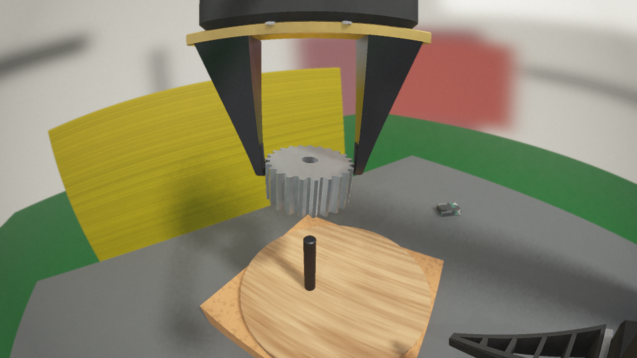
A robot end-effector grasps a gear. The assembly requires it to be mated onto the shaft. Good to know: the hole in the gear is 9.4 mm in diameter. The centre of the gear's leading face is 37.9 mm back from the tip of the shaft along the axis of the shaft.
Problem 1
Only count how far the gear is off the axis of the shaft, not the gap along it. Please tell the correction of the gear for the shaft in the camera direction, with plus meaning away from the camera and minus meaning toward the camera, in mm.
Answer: +2.0 mm
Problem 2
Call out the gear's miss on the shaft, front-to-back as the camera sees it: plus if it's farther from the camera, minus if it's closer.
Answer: -2.0 mm
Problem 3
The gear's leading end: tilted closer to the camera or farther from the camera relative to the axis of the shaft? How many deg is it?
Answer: 0 degrees
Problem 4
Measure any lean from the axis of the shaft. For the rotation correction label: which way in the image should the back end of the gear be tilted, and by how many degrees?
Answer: Left, 3°
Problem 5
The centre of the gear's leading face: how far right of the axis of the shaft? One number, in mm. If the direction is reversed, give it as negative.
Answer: -1.2
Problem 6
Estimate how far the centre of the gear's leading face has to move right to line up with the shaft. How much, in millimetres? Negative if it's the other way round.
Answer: 1.2
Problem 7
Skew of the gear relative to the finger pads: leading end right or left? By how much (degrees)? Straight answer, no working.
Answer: Left, 4 degrees
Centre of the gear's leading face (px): [307, 193]
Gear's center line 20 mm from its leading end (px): [309, 162]
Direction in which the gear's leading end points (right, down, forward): [-0.07, 0.89, 0.45]
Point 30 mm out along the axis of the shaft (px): [309, 202]
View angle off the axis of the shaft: 49 degrees
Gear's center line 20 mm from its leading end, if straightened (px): [307, 162]
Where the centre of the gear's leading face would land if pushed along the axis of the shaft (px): [307, 240]
